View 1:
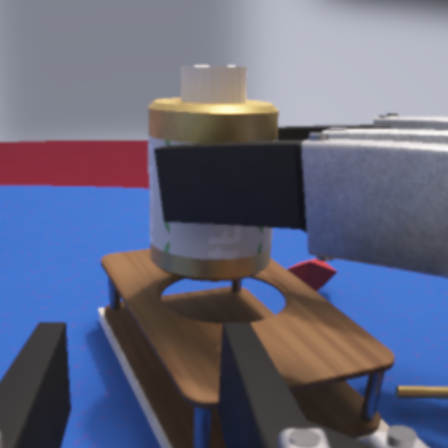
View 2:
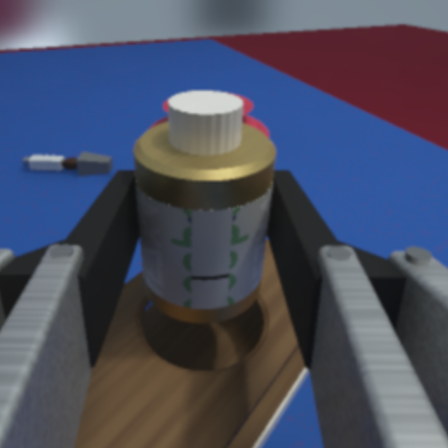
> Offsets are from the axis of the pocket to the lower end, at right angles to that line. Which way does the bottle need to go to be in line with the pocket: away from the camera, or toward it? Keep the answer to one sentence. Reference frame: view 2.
It needs to go toward the camera.
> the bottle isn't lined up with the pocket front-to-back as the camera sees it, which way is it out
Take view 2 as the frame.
back, away from the camera
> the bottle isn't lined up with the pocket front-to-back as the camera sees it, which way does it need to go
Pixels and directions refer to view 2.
forward, toward the camera
